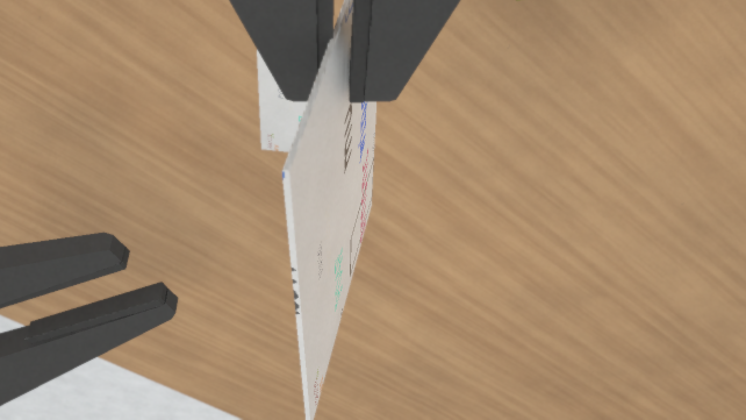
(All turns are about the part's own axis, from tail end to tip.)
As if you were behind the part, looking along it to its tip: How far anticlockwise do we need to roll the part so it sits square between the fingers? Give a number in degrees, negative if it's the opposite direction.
14.5
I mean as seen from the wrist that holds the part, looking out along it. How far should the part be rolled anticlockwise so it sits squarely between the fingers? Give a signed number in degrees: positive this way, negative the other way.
14.5
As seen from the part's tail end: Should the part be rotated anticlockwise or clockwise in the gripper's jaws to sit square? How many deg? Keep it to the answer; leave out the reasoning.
Anticlockwise, 14.5°
